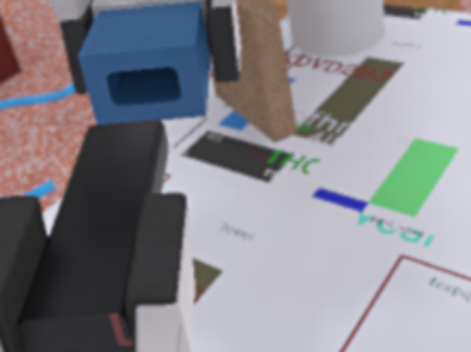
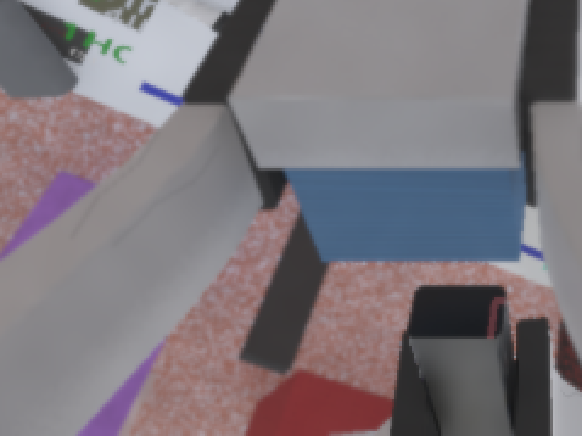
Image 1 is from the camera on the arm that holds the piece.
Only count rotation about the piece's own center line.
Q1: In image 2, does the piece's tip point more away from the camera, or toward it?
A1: toward
